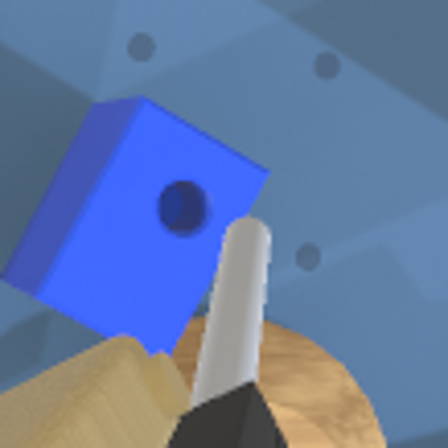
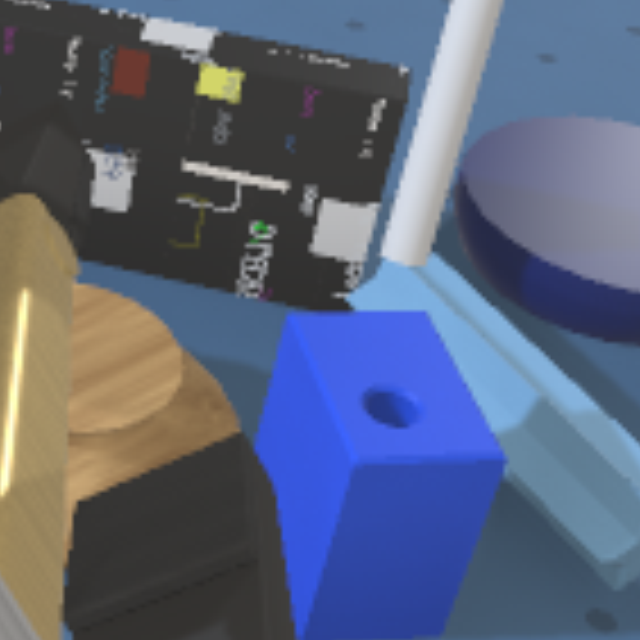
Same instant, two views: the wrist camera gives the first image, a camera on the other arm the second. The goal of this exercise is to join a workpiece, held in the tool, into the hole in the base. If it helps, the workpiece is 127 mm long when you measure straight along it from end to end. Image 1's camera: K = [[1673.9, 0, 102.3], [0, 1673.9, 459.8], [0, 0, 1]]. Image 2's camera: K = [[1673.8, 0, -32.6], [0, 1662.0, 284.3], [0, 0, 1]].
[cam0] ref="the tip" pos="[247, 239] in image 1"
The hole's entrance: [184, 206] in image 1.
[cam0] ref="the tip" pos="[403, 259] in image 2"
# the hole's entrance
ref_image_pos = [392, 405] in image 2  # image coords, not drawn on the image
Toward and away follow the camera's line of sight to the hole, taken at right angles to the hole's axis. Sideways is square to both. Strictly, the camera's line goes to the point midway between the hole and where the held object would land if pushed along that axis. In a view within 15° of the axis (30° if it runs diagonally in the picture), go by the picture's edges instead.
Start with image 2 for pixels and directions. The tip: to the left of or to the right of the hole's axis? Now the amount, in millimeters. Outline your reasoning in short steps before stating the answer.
Tip at [403, 259], hole at [392, 405]
Gap along the axis ≈ 30.0 mm
Pushed straight in, it lands at [362, 397]
Its miss has a component of 31.4 px left
Scale that way ≈ 6.01 px/mm
Offset = 31.4 / 6.01 = 5.2 mm
=> Left, 5.2 mm
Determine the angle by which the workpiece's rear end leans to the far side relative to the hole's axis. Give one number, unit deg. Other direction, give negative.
22
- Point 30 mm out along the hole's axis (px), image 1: [230, 211]
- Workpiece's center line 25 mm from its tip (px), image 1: [240, 281]
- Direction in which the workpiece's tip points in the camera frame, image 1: [0.12, -0.37, 0.92]
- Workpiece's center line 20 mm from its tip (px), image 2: [437, 140]
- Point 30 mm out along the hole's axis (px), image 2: [435, 267]
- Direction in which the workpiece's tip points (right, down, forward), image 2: [-0.19, 0.94, 0.29]
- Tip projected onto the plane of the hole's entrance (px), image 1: [199, 231]
